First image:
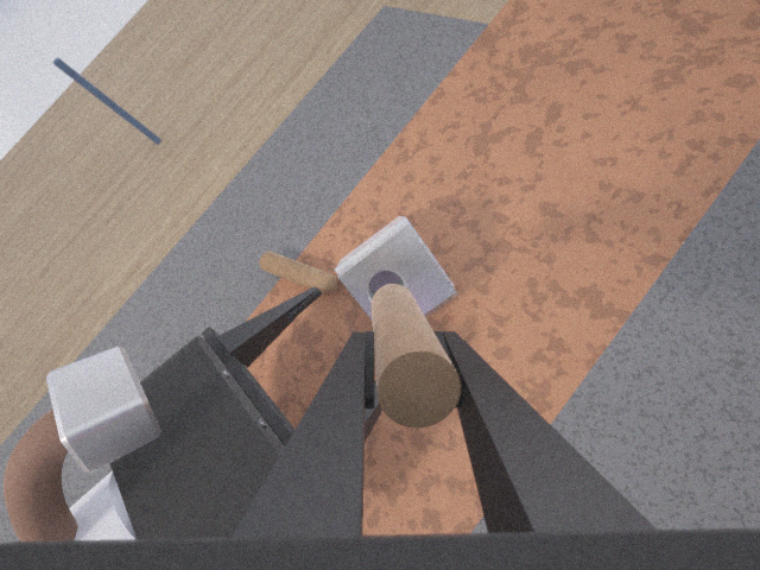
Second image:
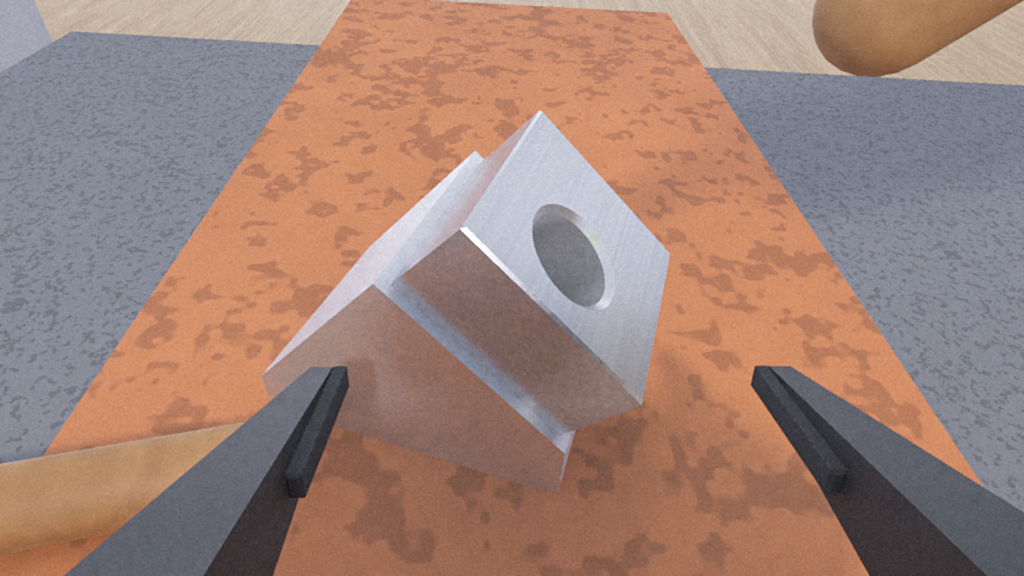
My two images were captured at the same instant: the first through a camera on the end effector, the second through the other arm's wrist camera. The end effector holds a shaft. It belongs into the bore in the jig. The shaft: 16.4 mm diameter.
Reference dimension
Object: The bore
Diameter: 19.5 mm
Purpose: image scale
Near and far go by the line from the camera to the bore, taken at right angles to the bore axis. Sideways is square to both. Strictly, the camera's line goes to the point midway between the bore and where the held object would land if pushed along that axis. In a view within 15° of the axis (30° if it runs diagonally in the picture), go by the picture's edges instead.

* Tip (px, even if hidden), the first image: (391, 300)
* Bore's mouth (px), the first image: (386, 289)
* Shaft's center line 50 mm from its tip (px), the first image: (406, 348)
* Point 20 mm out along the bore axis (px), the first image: (388, 297)
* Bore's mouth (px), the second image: (575, 255)
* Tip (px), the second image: (821, 51)
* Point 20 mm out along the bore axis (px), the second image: (663, 201)
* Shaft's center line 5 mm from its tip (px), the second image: (859, 25)
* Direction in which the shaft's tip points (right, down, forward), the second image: [-0.67, 0.42, 0.61]
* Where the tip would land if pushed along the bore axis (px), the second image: (561, 227)
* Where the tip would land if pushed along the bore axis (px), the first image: (386, 277)
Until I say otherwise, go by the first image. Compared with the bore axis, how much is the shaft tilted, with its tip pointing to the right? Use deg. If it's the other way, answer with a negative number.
-1
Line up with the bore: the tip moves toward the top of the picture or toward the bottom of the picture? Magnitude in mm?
Down, 6 mm
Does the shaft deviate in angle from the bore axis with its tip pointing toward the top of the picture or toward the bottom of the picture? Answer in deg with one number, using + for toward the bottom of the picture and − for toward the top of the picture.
0
